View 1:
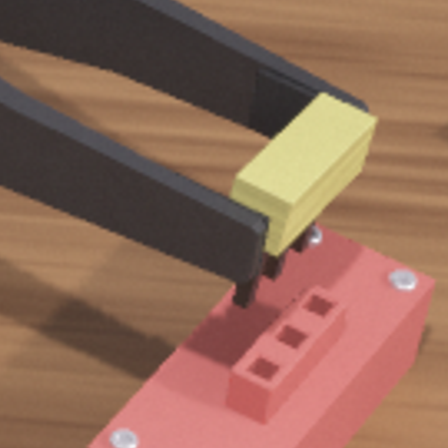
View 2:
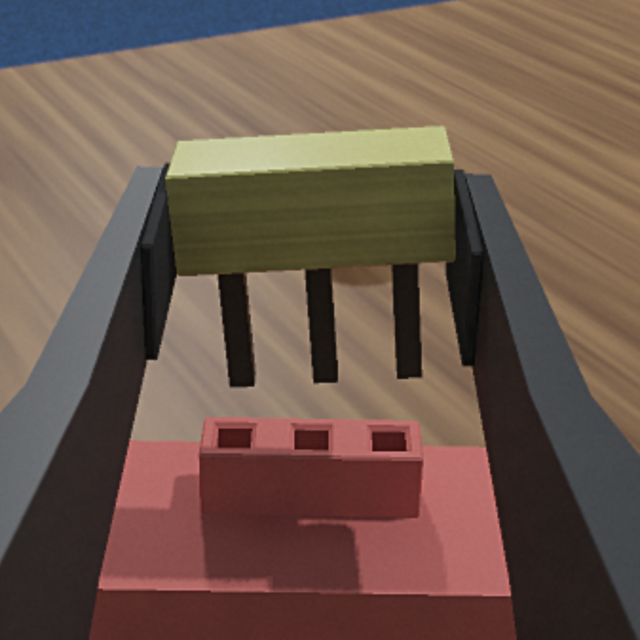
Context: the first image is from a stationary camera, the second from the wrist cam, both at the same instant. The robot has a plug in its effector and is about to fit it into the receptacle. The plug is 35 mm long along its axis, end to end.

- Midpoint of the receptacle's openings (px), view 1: (291, 334)
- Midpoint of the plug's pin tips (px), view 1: (270, 273)
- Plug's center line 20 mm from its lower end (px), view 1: (291, 201)
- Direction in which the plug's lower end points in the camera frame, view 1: [-0.08, 0.72, 0.69]
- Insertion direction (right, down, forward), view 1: [0.00, 0.69, 0.73]
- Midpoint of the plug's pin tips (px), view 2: (325, 376)
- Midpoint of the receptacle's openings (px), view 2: (311, 436)
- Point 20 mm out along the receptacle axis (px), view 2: (314, 325)
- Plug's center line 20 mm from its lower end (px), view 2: (316, 251)
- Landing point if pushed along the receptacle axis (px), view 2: (323, 464)
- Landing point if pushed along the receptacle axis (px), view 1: (259, 325)

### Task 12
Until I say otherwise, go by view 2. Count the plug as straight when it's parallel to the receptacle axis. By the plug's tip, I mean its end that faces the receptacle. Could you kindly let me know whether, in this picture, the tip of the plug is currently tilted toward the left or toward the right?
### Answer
The tip is tilted toward the right.

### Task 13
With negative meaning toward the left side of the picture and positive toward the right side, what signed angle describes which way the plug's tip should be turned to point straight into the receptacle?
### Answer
-4.9°

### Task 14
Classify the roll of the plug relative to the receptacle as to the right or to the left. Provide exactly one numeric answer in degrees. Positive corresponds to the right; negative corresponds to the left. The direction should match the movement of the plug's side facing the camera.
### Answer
0.0

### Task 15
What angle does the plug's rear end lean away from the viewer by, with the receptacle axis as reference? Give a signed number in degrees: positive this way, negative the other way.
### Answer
1.6

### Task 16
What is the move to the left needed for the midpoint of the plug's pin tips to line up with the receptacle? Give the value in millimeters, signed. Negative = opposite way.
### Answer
1.9

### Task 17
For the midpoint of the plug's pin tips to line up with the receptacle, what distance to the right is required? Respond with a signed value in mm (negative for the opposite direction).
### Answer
-1.9

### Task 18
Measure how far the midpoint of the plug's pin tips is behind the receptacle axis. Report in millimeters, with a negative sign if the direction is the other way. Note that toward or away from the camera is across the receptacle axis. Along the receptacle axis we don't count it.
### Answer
-6.8

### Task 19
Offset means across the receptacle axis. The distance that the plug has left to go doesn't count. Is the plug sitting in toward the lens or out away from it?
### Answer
in

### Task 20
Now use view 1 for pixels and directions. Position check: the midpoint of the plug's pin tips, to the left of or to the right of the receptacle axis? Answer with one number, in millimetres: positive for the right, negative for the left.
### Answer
-7.0

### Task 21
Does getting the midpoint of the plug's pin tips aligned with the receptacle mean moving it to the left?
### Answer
No

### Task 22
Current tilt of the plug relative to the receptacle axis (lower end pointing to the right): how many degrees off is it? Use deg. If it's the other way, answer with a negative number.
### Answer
-3.3

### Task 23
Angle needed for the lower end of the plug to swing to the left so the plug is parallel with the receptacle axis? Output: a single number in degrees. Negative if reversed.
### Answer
-3.3
